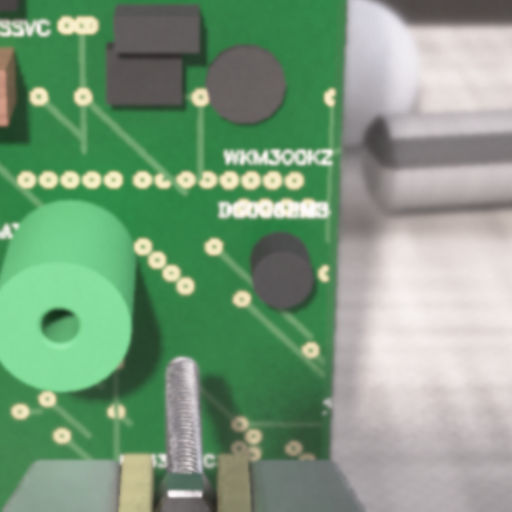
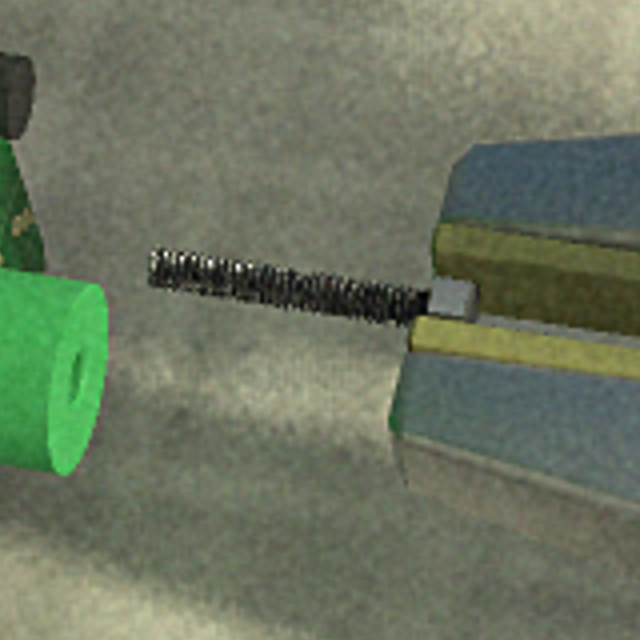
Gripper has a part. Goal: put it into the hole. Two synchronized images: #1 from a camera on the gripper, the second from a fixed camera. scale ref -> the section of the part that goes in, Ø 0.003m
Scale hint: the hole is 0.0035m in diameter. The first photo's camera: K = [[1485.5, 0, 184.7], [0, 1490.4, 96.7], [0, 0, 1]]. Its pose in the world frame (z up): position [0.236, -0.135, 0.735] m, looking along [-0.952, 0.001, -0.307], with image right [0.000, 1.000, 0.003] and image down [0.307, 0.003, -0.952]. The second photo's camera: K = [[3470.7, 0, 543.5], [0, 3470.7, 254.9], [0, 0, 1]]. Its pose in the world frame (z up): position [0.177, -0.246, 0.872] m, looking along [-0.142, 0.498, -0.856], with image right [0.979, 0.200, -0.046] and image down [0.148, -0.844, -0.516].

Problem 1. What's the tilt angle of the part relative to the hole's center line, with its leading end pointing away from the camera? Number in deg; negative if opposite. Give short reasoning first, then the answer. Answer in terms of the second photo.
If it were straight, the part would be seen about 76° from end-on
It's seen about 77° from end-on
Its back end leans 77 - 76 = 1° farther from the camera, so its leading end points closer to the camera
=> -1

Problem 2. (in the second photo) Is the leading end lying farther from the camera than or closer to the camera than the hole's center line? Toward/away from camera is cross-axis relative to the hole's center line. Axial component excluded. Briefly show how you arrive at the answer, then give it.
The second photo: leading end at [153, 267], hole at [78, 379]
The first photo: leading end at [182, 371], hole at [59, 327]
Let g be the gap along the axis, d the offset away from the second photo's camera, and s the offset downward in the second photo
s ≈ -8.1 mm
In the second photo it looks 3.7 mm out along the axis: 0.96 g + 0.27 d = 3.7
In the first photo it looks 11.4 mm across the axis (right is positive): 0.62 d - 0.78 s = 11.4
Solving: g = 1.5 mm, d = 8.2 mm
=> farther

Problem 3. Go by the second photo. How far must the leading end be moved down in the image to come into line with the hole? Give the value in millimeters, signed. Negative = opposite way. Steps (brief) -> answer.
Leading end at [153, 267], hole at [78, 379]
Gap along the axis ≈ 1.6 mm
Pushed straight in, it lands at [130, 263]
Its miss has a component of 122.1 px up in the image
Scale that way ≈ 15.04 px/mm
Offset = 122.1 / 15.04 = 8.1 mm
=> 8.1

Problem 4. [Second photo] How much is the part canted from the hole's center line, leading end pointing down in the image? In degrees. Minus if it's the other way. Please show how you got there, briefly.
Leading end at [153, 267]
20 mm back along its center line: [442, 312]
If it were straight, that would be at [441, 311]
The difference has a component of 0.5 px down in the image
At about 14.94 px/mm, that's 0.5 / 14.94 = 0.0 mm
Its back end leans asin(0.0 / 20) = 0° that way
=> 0
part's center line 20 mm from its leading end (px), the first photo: [185, 503]
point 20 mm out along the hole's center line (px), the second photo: [376, 426]
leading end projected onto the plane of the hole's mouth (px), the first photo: [182, 362]

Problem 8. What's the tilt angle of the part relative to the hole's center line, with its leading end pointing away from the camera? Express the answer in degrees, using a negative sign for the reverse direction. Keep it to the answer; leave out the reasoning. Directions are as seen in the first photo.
-1
